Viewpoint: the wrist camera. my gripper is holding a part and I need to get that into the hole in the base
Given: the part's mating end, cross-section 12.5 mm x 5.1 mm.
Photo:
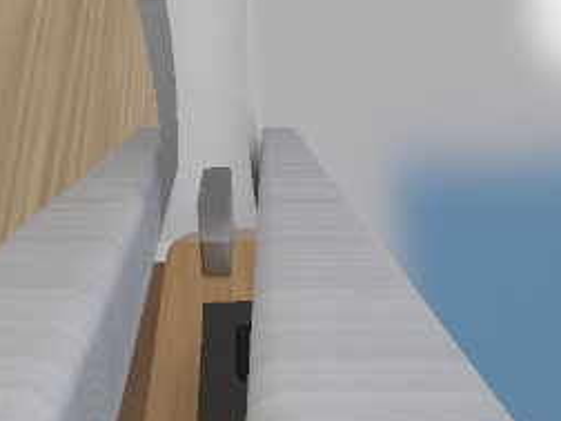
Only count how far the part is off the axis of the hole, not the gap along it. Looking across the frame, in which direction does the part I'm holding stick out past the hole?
To the left.
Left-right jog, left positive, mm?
-6 mm
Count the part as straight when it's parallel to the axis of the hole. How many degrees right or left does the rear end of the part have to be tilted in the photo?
2° right.
